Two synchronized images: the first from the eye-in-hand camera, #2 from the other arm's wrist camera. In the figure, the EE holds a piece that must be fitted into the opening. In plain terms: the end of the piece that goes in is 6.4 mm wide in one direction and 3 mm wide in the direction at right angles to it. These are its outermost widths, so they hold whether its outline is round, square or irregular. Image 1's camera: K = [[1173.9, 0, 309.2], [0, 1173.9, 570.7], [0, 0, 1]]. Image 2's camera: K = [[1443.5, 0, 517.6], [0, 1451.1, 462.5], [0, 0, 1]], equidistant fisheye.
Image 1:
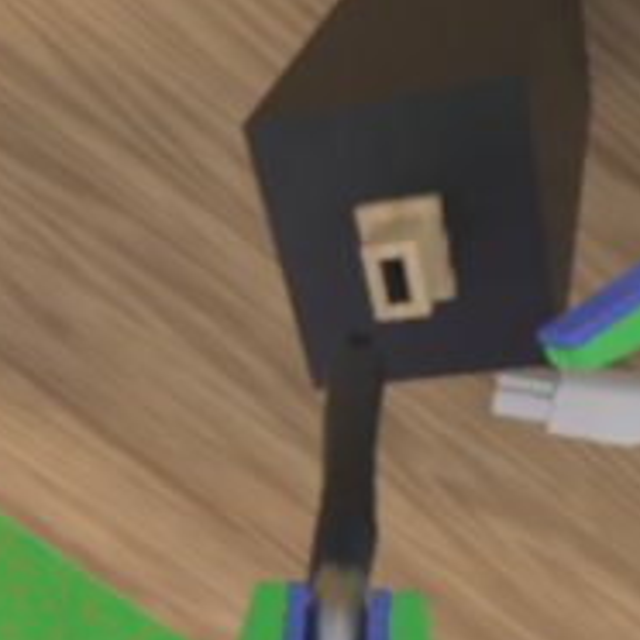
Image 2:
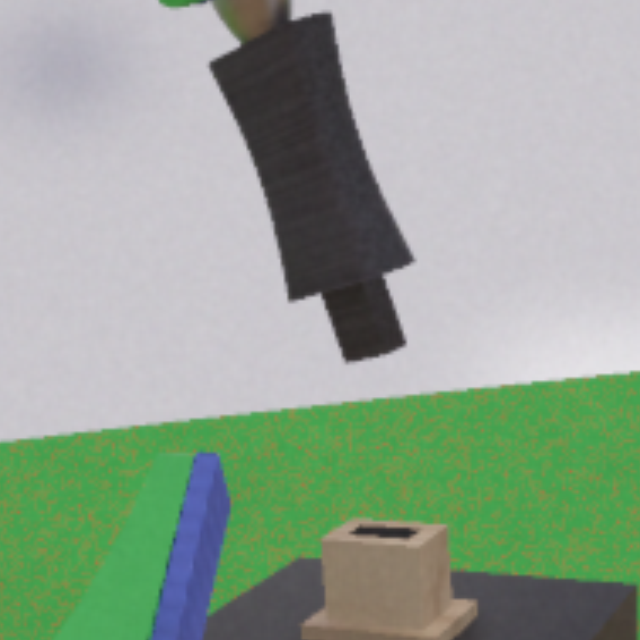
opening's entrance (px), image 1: (395,281)
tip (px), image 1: (357,351)
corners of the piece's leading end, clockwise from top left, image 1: (348,331), (372,333), (366,371), (342,368)
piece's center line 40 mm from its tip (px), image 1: (336,619)
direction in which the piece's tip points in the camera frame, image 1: [0.08, -0.81, 0.58]
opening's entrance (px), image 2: (384,532)
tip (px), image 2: (376,354)
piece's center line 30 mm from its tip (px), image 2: (277,66)
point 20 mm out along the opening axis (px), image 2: (372,333)
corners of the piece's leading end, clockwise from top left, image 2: (345,364), (366,354), (407,345), (386,355)
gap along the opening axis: 17 mm
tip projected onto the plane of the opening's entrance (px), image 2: (386,525)
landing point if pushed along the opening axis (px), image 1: (381,288)
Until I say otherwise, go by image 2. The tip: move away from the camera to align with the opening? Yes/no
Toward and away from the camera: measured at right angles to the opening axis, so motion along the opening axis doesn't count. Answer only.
no
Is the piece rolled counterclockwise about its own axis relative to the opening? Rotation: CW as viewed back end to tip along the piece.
no
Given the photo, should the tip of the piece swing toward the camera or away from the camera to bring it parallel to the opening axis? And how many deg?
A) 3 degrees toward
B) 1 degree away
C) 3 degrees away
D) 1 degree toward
C
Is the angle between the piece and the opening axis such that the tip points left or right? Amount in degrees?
right, 16 degrees
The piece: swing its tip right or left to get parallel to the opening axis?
left
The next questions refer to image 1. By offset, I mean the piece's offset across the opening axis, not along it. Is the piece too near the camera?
No
